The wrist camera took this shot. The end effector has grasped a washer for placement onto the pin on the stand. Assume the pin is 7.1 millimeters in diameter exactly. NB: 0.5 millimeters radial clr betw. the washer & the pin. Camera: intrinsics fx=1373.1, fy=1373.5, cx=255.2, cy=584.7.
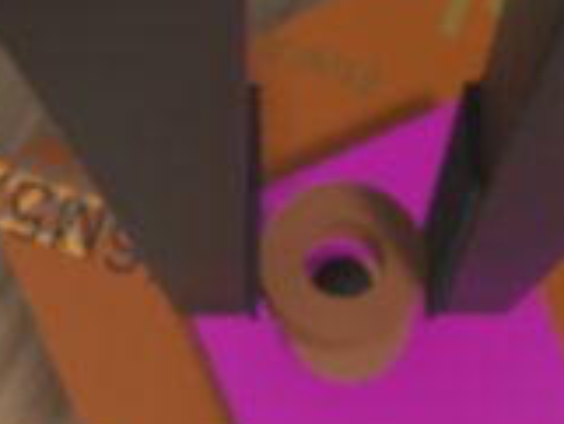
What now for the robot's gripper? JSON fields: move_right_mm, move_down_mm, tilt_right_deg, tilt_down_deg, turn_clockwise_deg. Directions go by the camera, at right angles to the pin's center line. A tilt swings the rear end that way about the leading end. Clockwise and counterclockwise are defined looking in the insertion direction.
{"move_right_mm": -0.1, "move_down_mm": -0.9, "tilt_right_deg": -5, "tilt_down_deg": 14, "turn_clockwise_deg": 0}
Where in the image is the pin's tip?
(342, 287)
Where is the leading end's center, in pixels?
(339, 278)
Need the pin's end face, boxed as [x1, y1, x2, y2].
[310, 254, 374, 319]
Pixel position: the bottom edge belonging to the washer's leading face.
(340, 356)
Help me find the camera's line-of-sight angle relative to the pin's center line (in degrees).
8
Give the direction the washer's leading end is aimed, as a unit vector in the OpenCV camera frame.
[-0.01, 0.17, 0.99]
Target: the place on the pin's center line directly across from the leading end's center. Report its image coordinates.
(339, 269)
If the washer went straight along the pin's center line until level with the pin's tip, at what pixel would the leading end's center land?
(343, 295)
